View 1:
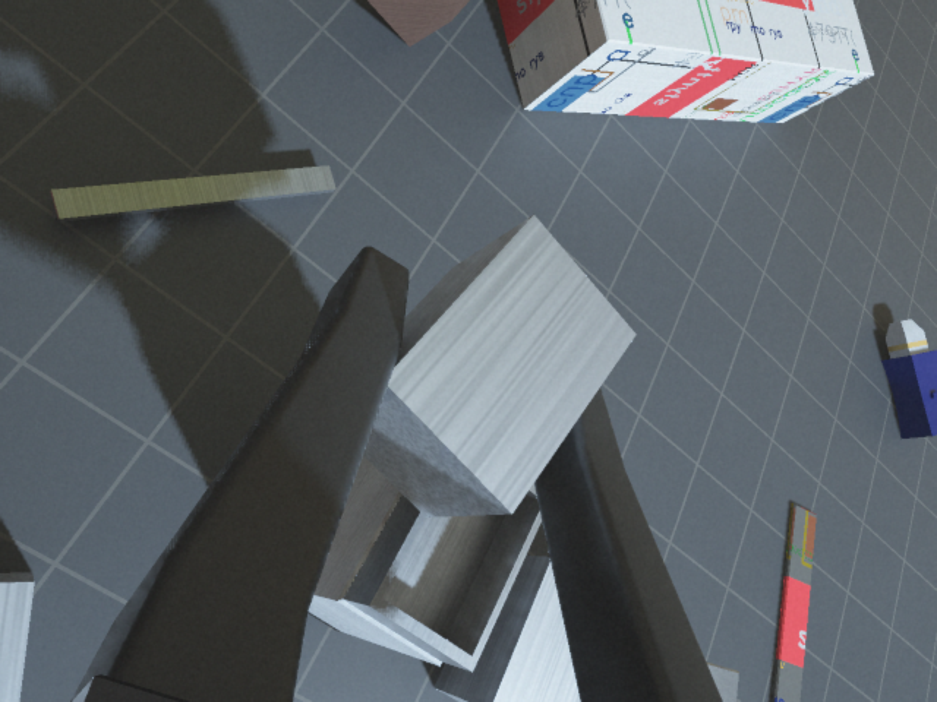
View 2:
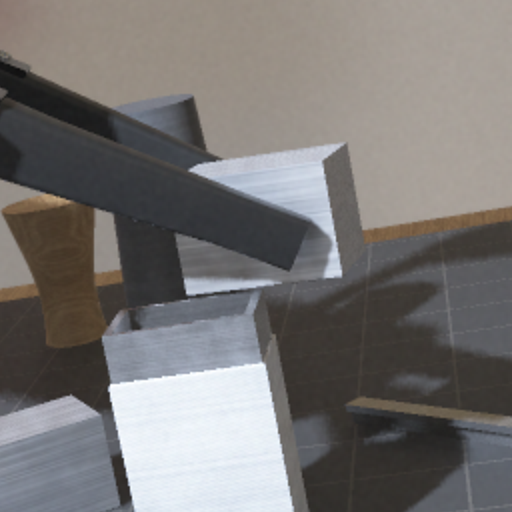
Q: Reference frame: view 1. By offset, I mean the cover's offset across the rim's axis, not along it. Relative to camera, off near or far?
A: Near

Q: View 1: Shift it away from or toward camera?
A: Away

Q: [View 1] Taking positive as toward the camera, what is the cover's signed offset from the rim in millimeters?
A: +3 mm

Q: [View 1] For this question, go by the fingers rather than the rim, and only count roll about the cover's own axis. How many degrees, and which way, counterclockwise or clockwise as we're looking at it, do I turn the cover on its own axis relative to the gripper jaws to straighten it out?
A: 19 degrees counterclockwise

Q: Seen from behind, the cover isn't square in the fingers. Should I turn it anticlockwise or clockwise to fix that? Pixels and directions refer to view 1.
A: anticlockwise

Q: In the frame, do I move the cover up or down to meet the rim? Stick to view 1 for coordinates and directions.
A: down

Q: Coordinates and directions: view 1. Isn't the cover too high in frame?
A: Yes

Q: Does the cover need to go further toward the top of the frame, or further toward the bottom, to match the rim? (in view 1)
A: Further toward the bottom

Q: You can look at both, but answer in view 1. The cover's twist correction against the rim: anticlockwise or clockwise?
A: The twist correction is anticlockwise.
